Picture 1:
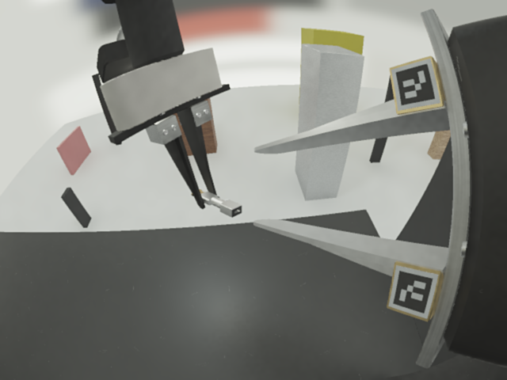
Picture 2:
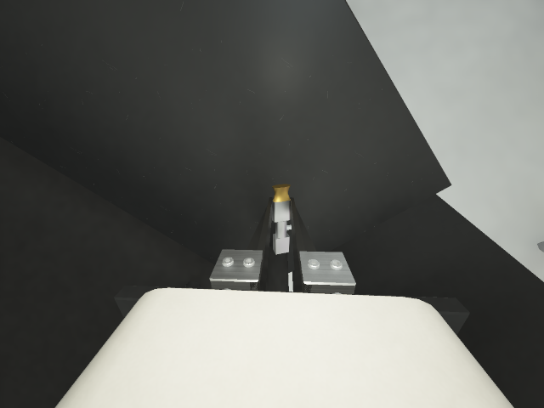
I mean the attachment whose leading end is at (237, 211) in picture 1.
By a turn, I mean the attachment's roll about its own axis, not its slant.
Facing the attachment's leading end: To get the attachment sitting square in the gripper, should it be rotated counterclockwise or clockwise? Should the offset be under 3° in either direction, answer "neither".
counterclockwise
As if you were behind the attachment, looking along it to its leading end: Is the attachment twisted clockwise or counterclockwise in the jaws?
counterclockwise
